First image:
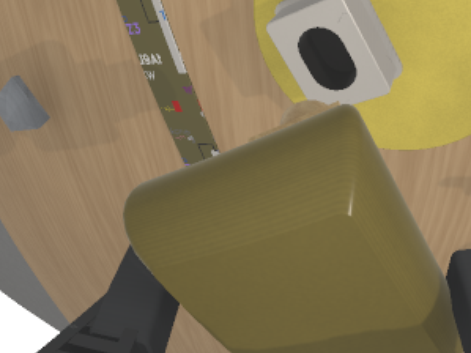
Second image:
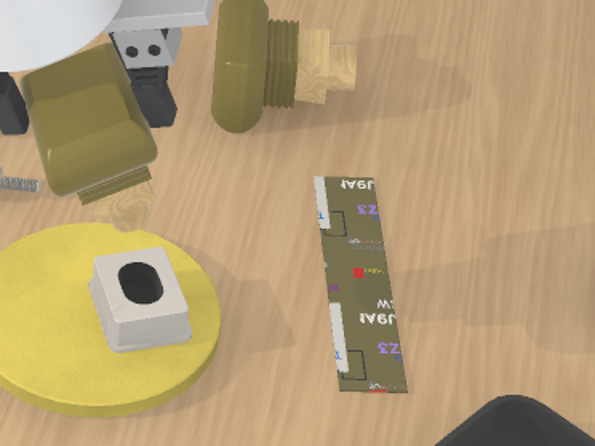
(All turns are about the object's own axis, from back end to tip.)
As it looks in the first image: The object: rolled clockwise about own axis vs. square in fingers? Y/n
No
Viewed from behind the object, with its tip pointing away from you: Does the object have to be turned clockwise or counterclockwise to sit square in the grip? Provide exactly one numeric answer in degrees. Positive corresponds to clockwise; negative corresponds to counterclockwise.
26
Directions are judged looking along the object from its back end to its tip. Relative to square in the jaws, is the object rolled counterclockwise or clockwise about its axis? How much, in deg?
26 deg counterclockwise
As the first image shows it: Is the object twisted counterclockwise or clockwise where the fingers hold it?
Counterclockwise
